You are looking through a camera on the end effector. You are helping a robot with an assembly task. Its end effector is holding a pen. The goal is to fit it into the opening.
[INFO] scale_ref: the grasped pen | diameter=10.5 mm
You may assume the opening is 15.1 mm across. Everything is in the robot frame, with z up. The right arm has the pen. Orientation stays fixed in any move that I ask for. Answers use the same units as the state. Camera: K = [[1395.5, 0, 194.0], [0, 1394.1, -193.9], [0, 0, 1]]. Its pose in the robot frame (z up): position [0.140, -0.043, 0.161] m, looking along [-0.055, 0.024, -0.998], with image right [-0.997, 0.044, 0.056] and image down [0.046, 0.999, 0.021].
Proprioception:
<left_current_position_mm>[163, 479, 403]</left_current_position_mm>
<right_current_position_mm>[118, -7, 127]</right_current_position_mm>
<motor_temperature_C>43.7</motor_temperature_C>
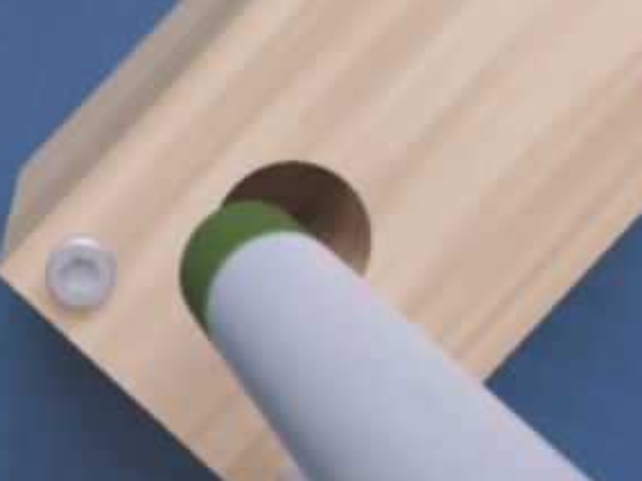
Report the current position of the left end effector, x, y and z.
[163, 479, 403]
